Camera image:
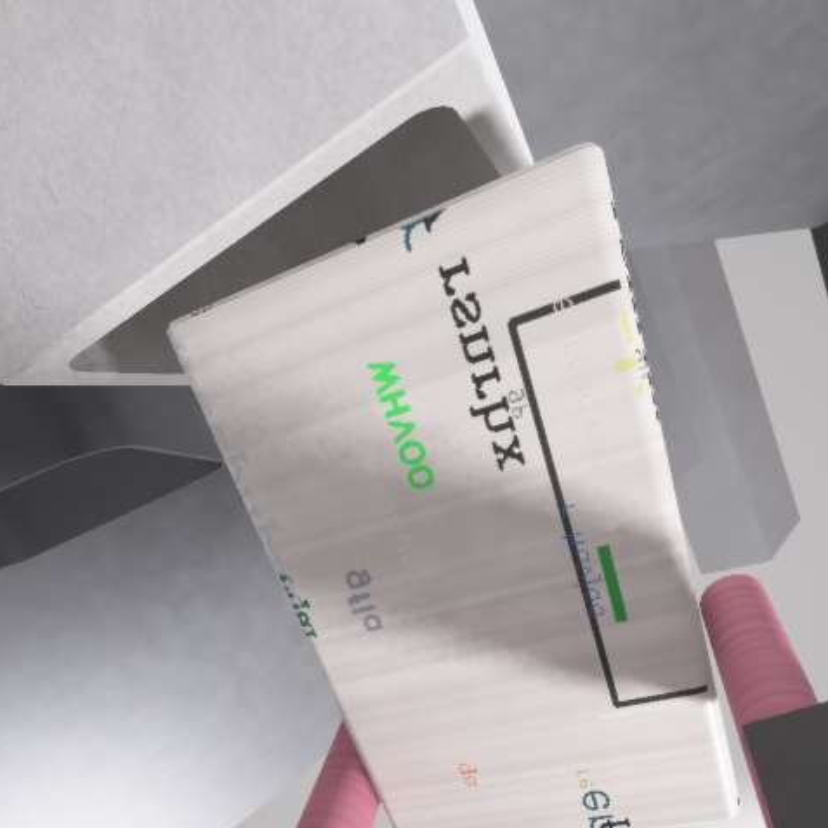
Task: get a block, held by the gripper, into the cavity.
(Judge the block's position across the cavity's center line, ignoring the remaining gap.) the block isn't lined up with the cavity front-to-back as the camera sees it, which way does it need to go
back, away from the camera
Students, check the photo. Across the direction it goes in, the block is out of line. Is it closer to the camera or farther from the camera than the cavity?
Closer
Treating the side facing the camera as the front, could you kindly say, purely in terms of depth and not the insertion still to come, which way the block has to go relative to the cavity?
Toward the back
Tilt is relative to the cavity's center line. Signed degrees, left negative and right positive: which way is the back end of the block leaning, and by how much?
-7°
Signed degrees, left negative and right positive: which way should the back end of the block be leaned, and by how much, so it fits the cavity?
+7°
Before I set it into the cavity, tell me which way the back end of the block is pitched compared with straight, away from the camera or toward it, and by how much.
Away from the camera by 3°
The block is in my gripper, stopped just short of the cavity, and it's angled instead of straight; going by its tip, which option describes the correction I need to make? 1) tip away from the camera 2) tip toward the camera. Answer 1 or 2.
1
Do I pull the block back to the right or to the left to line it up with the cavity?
left
